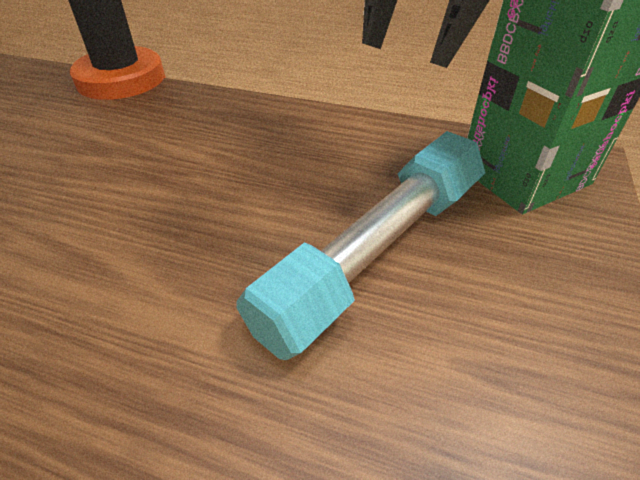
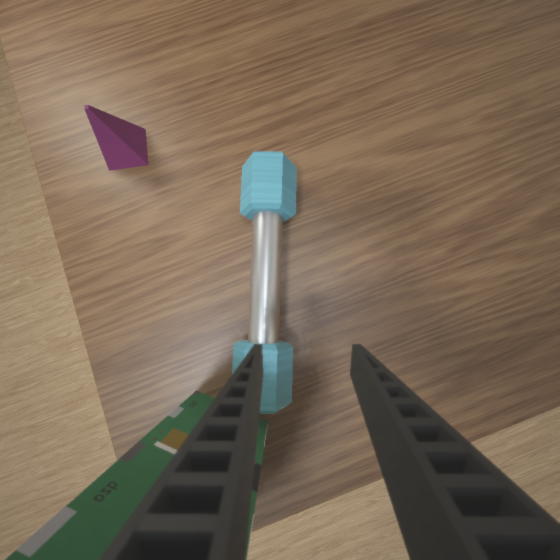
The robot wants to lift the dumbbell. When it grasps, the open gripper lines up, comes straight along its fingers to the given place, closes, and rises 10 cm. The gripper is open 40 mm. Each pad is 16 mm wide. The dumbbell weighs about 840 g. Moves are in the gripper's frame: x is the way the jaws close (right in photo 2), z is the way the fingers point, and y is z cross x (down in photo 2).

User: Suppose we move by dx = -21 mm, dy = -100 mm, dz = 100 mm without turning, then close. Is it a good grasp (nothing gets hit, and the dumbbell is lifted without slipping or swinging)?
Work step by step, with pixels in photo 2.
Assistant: Open fingertips: [239, 153] and [296, 152]
Their height above the table: 53 mm
Way in: clear.
Between the pads: nothing. They close 11 mm short of it.
Answer: No
